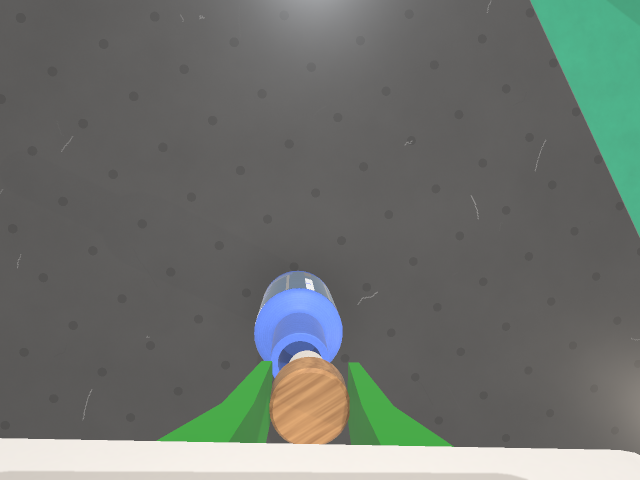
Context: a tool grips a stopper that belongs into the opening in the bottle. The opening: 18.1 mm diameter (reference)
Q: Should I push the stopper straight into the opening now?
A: No. Move the stopper 2.5 mm to the left and 2.8 mm further from the camera. Then guide it straight in.
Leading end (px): (306, 369)
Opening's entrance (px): (299, 362)
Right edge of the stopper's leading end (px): (325, 367)
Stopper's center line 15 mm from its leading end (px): (308, 387)
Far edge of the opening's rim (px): (301, 383)
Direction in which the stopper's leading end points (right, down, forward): [-0.06, -0.04, 1.00]
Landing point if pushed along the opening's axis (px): (305, 355)
